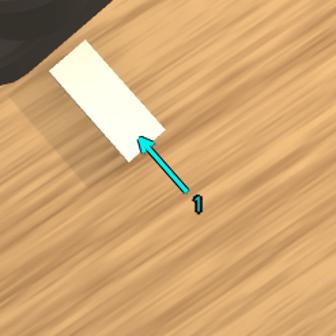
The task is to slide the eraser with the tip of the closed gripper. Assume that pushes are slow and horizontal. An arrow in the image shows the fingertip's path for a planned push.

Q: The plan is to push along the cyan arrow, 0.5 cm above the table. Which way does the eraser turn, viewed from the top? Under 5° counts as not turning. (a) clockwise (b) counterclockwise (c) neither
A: c
